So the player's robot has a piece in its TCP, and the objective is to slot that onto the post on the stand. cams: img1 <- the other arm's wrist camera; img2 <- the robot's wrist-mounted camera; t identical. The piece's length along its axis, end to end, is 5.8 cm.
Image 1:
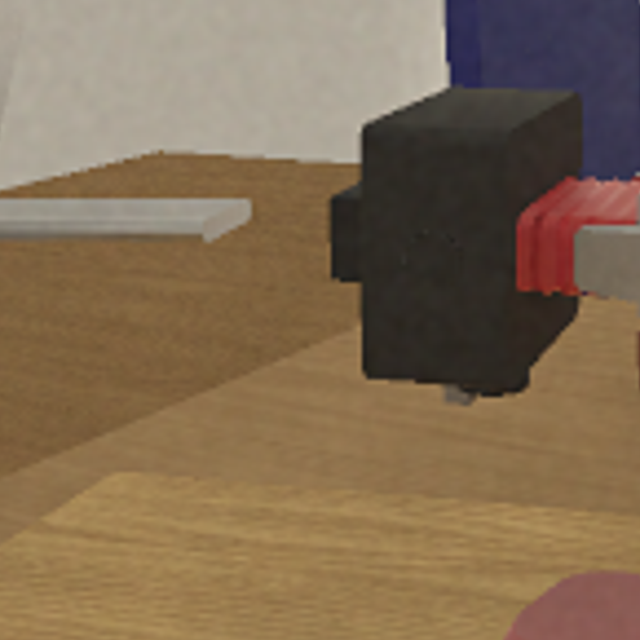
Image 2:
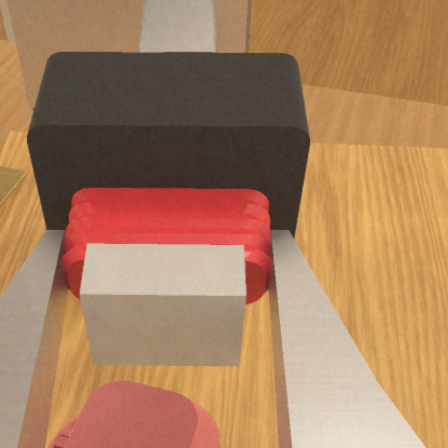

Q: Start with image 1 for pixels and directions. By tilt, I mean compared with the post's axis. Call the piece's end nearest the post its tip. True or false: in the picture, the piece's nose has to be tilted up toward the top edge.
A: False

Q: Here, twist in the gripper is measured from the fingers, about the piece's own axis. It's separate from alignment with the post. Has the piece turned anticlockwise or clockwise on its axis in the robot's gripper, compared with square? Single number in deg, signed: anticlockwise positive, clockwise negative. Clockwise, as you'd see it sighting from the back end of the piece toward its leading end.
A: -1

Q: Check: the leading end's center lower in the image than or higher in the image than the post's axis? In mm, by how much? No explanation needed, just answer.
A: 0.0 mm

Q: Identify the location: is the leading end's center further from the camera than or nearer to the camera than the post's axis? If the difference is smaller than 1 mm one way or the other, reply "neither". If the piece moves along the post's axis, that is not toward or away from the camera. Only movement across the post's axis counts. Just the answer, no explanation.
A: neither

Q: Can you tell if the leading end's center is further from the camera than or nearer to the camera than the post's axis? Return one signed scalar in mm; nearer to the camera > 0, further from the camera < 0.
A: +0.1
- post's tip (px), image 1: [227, 219]
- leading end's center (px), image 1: [362, 220]
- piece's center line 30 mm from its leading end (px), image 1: [542, 231]
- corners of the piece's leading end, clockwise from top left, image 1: [328, 196], [391, 163], [392, 241], [329, 282]
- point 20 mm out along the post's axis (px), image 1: [341, 220]
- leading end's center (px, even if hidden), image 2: [174, 114]
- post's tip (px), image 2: [177, 59]
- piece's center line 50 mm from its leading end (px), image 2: [166, 293]
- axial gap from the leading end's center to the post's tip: 23.6 mm
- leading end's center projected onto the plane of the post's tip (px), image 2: [177, 59]
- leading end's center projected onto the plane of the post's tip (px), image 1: [227, 219]
